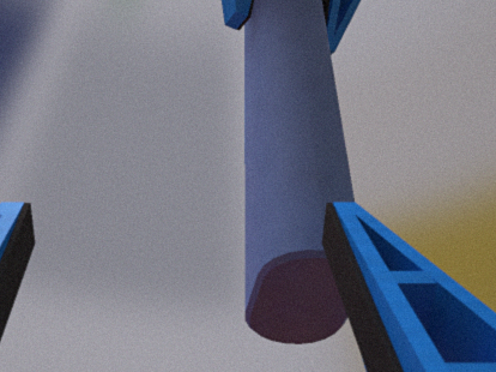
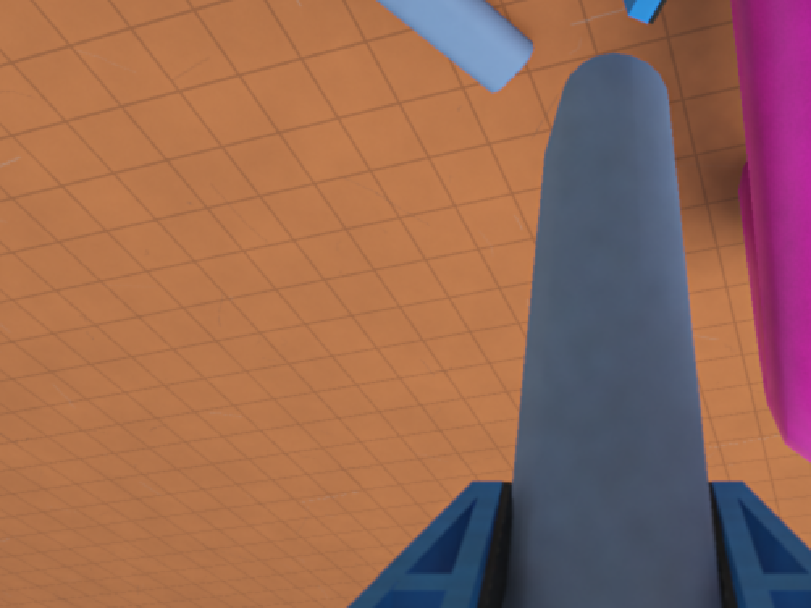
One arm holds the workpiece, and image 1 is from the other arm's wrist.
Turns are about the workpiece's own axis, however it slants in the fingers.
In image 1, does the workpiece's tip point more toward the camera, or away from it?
toward
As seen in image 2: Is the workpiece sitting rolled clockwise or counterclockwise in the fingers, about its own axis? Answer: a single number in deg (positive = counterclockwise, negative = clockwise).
-17
